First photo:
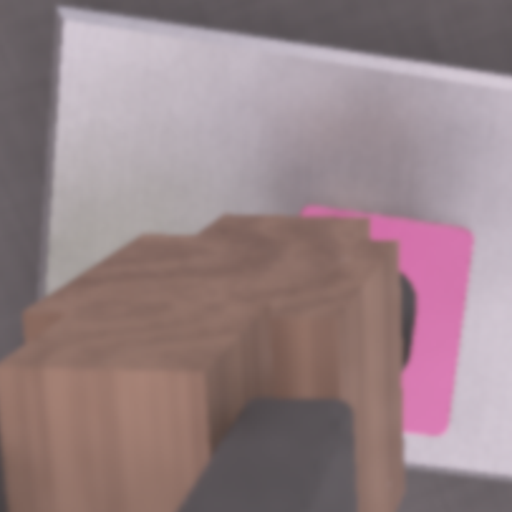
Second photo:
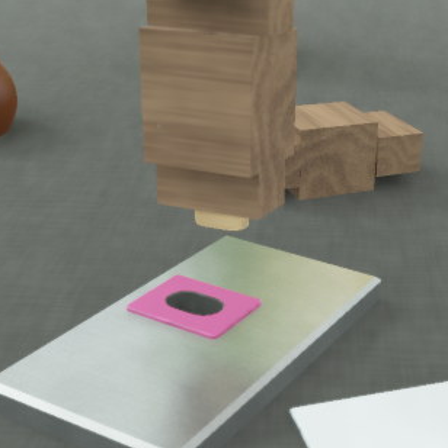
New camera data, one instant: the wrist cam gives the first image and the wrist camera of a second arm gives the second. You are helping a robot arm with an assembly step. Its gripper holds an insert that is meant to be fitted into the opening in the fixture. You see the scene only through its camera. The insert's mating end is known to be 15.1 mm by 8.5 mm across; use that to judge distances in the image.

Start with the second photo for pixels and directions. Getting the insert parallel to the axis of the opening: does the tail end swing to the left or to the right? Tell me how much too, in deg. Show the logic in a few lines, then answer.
Leading end at (221, 224)
50 mm back along its center line: (221, 33)
If it were straight, that would be at (217, 37)
The difference has a component of 3.9 px to the right
At about 4.08 px/mm, that's 3.9 / 4.08 = 1.0 mm
Its tail end leans asin(1.0 / 50) = 1° that way, so its leading end points to the left
So: left, 1 degree
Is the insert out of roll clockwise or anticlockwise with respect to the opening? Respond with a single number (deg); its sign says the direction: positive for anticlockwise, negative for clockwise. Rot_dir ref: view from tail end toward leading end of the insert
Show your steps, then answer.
Across its leading end, its midline runs from (198, 220) to (245, 227)
Matched to the opening, that would run from (200, 219) to (243, 228)
So it's rolled about 8° anticlockwise
So: 8
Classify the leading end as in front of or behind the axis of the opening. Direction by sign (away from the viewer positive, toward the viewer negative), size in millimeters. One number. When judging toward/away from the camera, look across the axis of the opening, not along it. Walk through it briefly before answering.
The second photo: leading end at (221, 224), opening at (194, 302)
The first photo: leading end at (312, 321), opening at (374, 324)
Let g be the gap along the axis, d the offset away from the second photo's camera, and s the offset to the right in the second photo
s ≈ 8.2 mm
In the second photo it looks 21.3 mm out along the axis: 0.88 g + 0.48 d - 0.01 s = 21.3
In the first photo it looks -7.3 mm across the axis (right is positive): -0.67 d - 0.75 s = -7.3
Solving: g = 23.4 mm, d = 1.7 mm
So: 1.7
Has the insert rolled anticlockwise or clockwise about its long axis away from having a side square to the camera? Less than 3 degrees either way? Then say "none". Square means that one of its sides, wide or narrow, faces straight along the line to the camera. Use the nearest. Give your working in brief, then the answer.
Across its leading end, its midline runs from (198, 220) to (245, 227)
Square to the camera, that would run from (195, 223) to (247, 224)
So it's rolled about 27° clockwise
So: clockwise
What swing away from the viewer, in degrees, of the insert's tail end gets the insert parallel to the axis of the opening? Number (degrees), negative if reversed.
-6
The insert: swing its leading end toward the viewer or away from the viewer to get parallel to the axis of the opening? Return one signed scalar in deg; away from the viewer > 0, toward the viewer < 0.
6
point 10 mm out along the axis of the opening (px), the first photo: (368, 343)
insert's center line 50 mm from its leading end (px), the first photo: (194, 465)
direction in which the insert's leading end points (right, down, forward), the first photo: [0.01, -0.29, 0.96]
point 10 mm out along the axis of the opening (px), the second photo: (193, 271)
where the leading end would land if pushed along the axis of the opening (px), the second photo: (223, 298)
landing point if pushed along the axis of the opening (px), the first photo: (333, 280)
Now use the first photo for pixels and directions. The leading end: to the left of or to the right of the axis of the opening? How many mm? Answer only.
left, 5.3 mm
